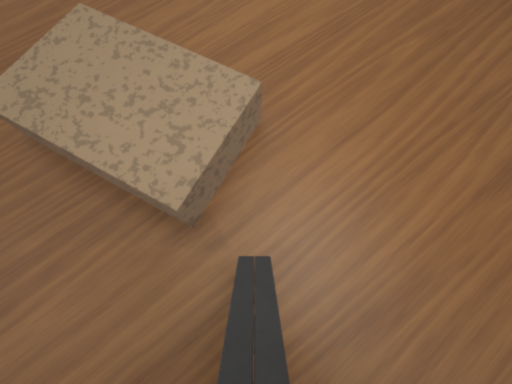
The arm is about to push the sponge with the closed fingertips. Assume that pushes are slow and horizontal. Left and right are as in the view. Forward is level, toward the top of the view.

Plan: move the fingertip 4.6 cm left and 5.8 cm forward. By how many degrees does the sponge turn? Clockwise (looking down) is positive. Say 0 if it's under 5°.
0

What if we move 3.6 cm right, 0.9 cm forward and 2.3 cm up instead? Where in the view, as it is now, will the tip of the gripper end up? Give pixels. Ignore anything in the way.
(370, 233)

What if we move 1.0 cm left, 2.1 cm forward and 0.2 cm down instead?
(231, 216)
